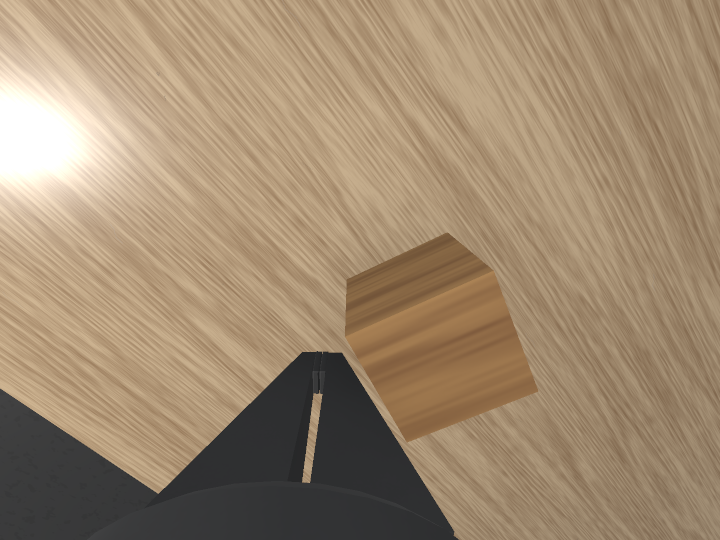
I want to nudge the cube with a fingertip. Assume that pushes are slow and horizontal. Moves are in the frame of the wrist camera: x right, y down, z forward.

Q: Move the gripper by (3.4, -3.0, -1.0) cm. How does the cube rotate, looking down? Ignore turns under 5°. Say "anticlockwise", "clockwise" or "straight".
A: clockwise

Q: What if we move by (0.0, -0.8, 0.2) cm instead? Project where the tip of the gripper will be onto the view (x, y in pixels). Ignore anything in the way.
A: (322, 341)

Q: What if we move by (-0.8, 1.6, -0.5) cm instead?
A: (300, 403)
